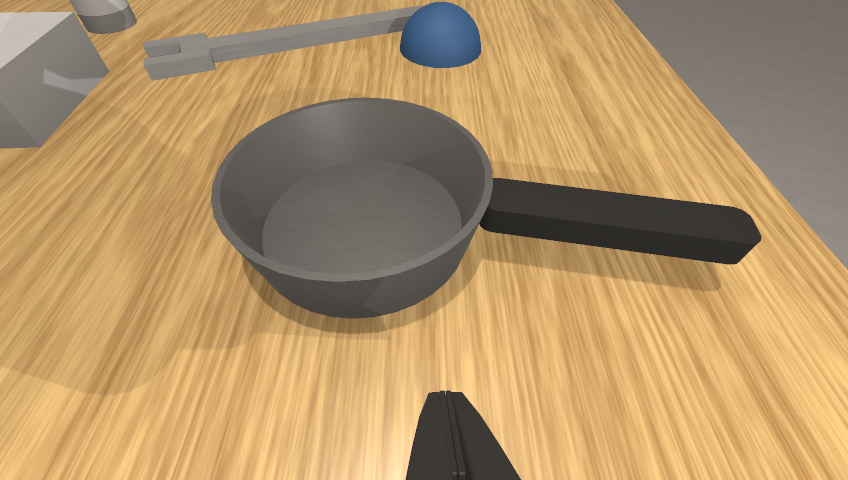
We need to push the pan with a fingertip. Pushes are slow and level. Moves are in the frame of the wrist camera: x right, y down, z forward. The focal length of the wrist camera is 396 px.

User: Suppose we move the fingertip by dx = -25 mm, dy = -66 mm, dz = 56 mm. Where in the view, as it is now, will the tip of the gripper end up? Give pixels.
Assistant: (385, 209)

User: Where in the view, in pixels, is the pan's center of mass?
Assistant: (380, 210)

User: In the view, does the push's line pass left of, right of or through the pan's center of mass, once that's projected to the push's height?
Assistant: Through it

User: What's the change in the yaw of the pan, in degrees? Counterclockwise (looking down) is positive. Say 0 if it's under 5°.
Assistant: 0
